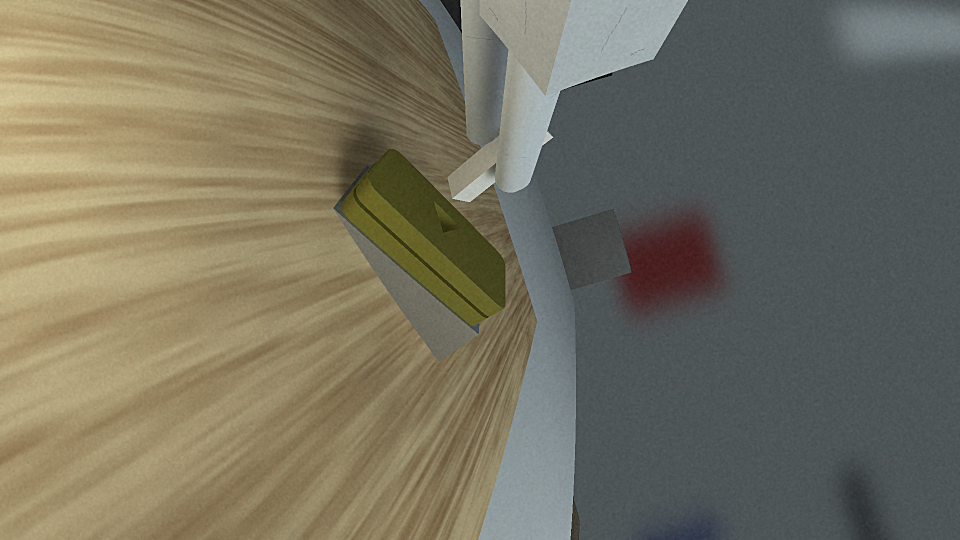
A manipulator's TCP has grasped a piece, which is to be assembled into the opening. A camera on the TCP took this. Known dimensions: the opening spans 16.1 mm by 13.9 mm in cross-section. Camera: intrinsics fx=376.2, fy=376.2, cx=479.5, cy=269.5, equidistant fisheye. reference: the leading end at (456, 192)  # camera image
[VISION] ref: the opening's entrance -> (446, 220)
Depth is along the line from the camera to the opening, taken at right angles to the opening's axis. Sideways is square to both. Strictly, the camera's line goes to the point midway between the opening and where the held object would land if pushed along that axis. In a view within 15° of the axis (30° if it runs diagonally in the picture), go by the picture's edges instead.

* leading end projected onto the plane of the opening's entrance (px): (435, 209)
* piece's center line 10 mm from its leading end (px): (476, 176)
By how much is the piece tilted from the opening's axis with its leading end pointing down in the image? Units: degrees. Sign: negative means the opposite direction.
2
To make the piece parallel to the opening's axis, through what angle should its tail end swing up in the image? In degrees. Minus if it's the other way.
-2
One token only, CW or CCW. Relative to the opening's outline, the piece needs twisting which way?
CCW
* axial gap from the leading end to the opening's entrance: 11.0 mm
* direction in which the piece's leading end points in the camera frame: [-0.74, 0.52, 0.42]
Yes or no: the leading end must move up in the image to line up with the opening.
no
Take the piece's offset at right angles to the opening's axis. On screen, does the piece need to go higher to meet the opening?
No
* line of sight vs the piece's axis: 69°
